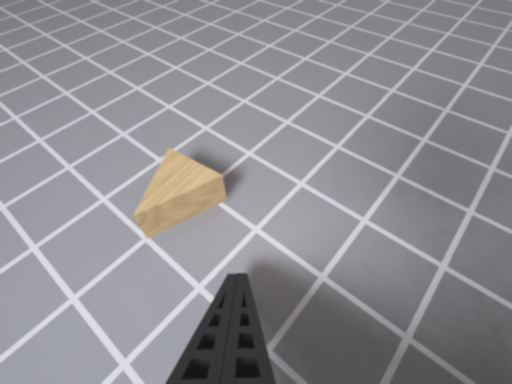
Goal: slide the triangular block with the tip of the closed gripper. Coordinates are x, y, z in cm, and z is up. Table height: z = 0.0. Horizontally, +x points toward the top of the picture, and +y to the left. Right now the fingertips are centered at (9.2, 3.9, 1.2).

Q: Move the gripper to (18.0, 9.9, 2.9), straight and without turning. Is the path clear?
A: No

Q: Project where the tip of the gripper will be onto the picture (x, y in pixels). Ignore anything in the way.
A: (133, 122)

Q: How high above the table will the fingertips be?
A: 2.9 cm

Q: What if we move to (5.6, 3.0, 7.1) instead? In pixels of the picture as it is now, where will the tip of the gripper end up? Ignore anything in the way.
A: (253, 359)

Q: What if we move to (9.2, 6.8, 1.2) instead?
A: (168, 289)

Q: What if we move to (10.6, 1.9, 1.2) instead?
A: (283, 255)
